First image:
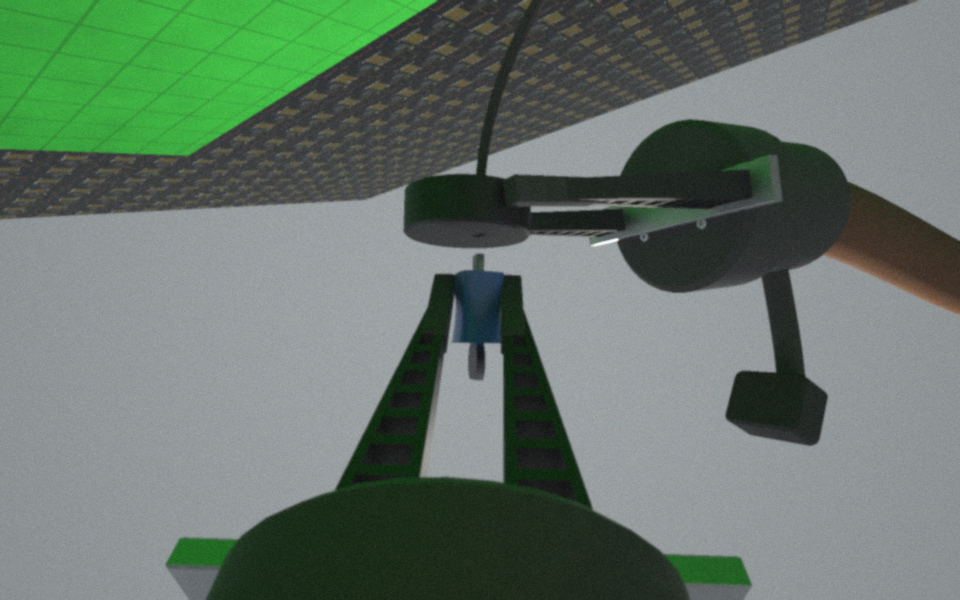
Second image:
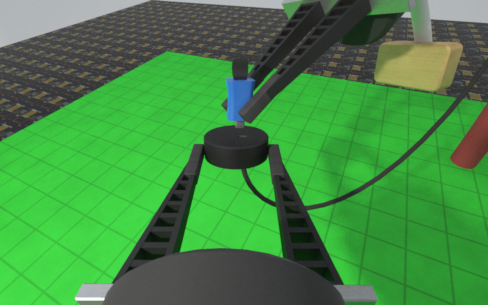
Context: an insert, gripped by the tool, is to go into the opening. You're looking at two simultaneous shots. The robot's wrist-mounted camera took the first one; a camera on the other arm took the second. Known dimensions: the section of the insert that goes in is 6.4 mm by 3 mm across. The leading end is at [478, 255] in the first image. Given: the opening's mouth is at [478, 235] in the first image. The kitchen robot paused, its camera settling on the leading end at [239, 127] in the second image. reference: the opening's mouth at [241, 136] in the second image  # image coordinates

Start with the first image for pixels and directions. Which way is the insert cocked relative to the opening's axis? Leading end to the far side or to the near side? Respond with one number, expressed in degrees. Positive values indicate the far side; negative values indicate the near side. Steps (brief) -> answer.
If it were straight, the insert would be seen about 80° from end-on
It's seen about 79° from end-on
Its back end leans 80 - 79 = 1° to the near side, so its leading end points to the far side
So: 1

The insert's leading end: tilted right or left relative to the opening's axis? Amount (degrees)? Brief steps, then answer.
Leading end at [478, 255]
30 mm back along its center line: [477, 335]
If it were straight, that would be at [476, 335]
The difference has a component of 0.3 px right
At about 2.71 px/mm, that's 0.3 / 2.71 = 0.1 mm
Its back end leans asin(0.1 / 30) = 0° that way
So: 0°

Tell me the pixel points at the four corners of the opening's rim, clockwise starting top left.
[470, 236], [479, 233], [487, 234], [478, 237]

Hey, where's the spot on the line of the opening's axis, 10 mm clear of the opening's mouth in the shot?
[478, 262]

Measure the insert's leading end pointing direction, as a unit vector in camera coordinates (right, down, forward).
[0.02, -1.00, 0.09]

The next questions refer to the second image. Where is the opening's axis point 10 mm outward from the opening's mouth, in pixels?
[241, 123]

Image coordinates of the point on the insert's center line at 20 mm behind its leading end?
[240, 99]

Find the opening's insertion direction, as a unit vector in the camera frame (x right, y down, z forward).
[0.00, 0.91, 0.42]

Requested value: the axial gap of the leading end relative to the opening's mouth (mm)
7.1

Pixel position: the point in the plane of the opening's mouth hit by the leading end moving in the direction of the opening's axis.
[240, 136]

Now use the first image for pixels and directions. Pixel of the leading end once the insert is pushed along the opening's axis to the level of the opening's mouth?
[478, 236]
